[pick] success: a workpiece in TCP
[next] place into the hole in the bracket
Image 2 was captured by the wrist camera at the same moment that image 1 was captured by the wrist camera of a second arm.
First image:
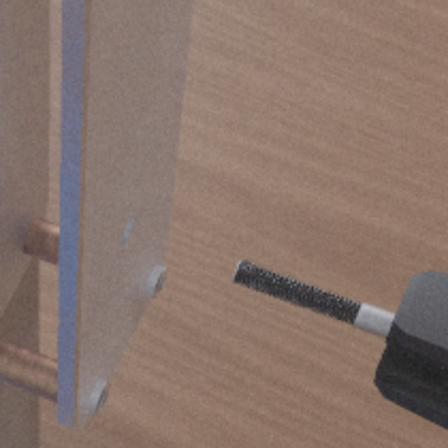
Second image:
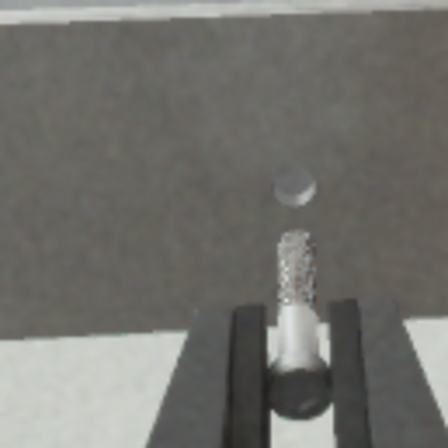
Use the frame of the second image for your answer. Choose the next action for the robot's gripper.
It's lined up and straight, so slide it straight in.
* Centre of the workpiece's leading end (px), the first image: (236, 270)
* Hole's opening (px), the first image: (127, 230)
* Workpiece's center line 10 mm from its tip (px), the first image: (323, 302)
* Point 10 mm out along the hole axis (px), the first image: (212, 261)
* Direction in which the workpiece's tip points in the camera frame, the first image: [-0.90, -0.36, 0.25]
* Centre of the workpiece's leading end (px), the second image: (295, 246)
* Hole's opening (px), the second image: (293, 186)
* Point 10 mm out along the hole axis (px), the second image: (294, 231)
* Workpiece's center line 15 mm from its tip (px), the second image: (298, 327)
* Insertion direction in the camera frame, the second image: [-0.14, -0.42, 0.90]
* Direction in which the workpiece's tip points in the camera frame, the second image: [-0.14, -0.42, 0.90]
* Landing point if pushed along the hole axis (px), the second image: (294, 187)
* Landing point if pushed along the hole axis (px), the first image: (127, 231)
